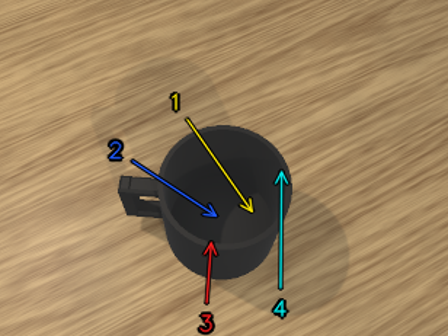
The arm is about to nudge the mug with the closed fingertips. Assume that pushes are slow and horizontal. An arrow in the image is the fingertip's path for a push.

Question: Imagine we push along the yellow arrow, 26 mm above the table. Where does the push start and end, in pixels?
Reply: From (187, 119) to (251, 211)

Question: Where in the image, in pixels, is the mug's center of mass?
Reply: (213, 208)

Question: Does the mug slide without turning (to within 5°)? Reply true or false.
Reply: false
